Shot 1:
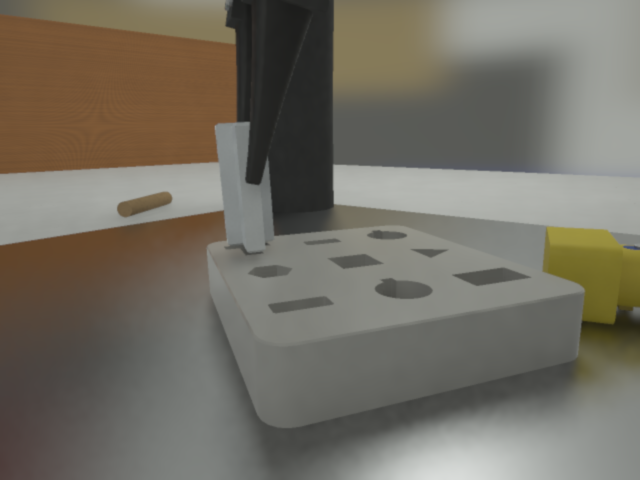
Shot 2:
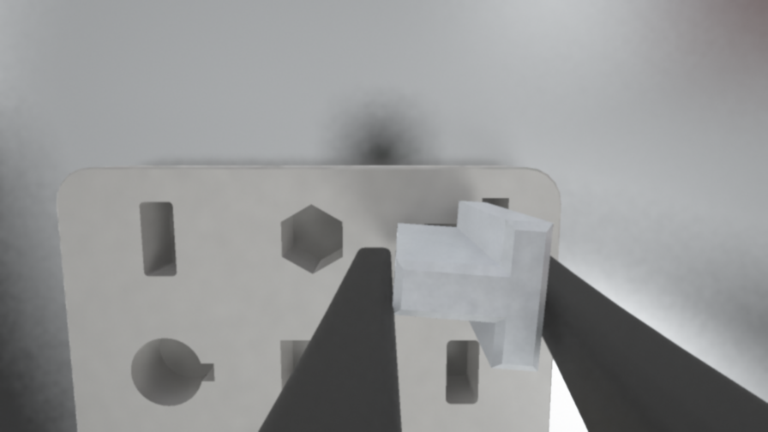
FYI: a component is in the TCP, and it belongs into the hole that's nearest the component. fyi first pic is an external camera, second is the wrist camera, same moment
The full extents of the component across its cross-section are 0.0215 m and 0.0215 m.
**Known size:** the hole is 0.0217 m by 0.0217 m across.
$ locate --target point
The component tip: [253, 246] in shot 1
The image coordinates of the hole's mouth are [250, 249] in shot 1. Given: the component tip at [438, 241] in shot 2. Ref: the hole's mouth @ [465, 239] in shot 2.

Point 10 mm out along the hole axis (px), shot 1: [249, 228]
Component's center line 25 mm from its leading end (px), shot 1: [248, 192]
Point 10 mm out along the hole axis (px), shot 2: [473, 246]
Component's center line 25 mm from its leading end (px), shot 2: [448, 258]
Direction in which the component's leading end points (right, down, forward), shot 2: [0.04, -0.10, 0.99]
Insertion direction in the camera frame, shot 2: [0.00, -0.14, 0.99]
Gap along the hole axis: 0.3 cm
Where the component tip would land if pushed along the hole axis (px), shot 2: [437, 239]
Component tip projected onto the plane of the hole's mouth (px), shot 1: [253, 252]
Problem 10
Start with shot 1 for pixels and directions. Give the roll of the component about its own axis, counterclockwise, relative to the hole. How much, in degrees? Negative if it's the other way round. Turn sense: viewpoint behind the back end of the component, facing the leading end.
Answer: -3.9
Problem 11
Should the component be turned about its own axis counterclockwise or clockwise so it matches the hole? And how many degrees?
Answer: 3.9° counterclockwise
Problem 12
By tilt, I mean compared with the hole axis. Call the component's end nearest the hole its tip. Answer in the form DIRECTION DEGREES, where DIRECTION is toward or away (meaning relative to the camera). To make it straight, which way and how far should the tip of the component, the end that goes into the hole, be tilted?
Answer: toward 2.7
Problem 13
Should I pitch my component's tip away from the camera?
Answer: No.
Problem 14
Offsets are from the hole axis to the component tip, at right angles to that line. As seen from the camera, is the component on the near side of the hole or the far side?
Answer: near
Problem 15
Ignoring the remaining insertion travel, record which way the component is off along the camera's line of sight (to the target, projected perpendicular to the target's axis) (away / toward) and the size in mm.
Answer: Toward, 7 mm
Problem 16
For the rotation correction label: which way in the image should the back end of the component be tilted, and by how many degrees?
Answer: Right, 1.9°
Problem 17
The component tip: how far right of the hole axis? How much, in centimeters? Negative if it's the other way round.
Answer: 0.1
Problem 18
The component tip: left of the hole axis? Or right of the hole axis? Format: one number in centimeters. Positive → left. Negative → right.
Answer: -0.1
